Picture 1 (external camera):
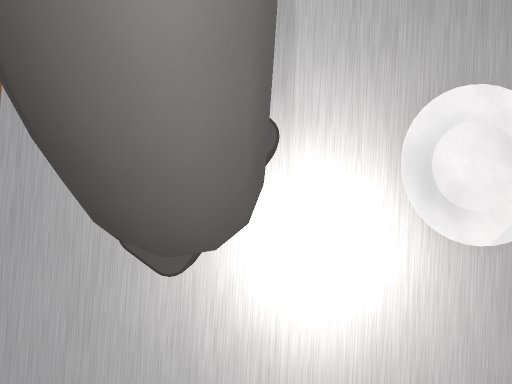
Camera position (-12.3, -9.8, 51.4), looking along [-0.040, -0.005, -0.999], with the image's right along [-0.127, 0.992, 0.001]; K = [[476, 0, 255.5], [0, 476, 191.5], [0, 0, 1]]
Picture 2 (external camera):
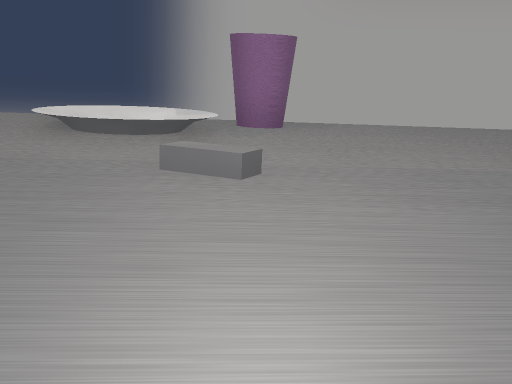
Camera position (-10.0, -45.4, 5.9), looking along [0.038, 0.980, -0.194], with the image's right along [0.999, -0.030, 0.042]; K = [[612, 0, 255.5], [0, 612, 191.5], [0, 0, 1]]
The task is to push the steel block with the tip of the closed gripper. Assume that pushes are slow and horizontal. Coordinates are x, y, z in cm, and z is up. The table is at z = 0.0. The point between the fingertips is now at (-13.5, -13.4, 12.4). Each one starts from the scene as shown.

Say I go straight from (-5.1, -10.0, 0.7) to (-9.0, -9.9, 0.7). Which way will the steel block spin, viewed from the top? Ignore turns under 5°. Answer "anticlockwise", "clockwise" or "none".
none

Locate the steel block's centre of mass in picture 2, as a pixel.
(210, 159)

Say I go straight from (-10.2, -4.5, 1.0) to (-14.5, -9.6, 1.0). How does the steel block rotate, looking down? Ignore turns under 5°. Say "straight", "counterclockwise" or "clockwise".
counterclockwise

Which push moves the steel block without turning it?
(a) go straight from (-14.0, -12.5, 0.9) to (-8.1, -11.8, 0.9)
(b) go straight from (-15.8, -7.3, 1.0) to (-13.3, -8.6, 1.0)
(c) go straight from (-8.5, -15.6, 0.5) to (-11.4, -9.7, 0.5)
(b)
